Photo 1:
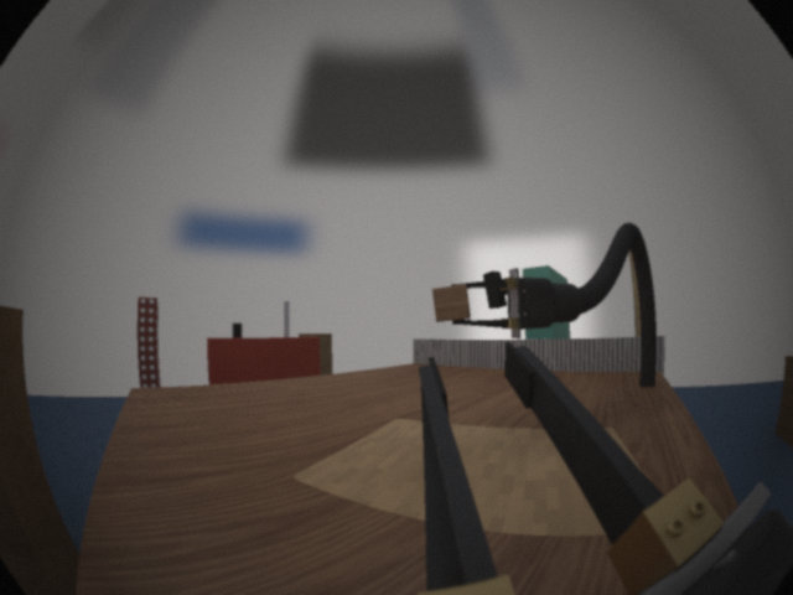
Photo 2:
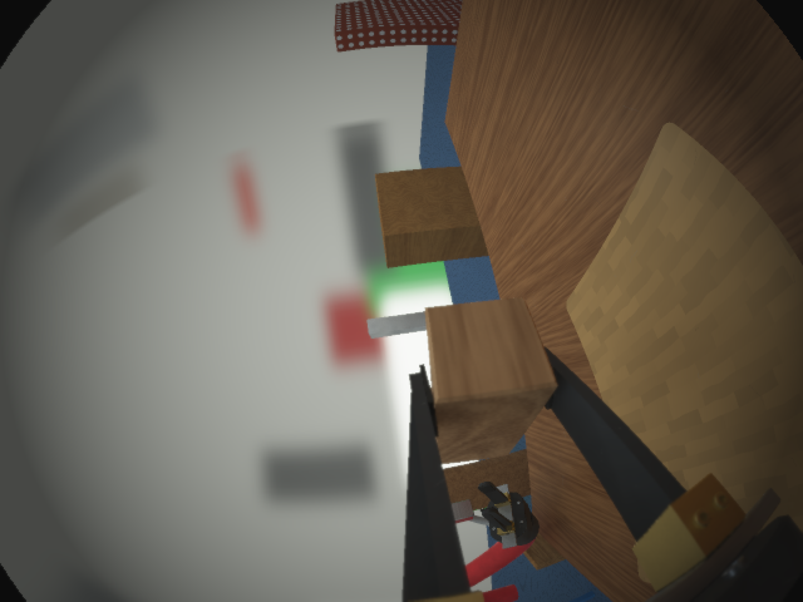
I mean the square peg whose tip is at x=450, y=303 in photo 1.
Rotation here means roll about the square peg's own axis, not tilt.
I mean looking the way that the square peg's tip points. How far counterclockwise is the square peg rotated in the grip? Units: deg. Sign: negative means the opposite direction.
-6
